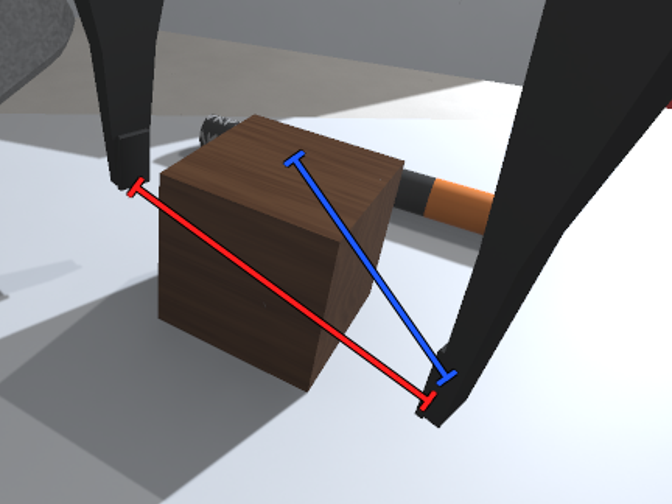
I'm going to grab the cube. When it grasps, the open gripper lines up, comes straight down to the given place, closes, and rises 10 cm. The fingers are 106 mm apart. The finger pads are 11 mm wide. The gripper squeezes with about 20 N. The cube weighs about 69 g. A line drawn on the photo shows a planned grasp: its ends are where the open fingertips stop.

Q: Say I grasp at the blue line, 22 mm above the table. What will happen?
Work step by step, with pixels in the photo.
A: Open fingertips: (294, 158) and (446, 377)
Way in: clear.
The fingers overlap it by 26 mm from their tips.
They meet a corner or a slope.
That's too steep for friction to hold.
Answer: It slips out as the fingers close.
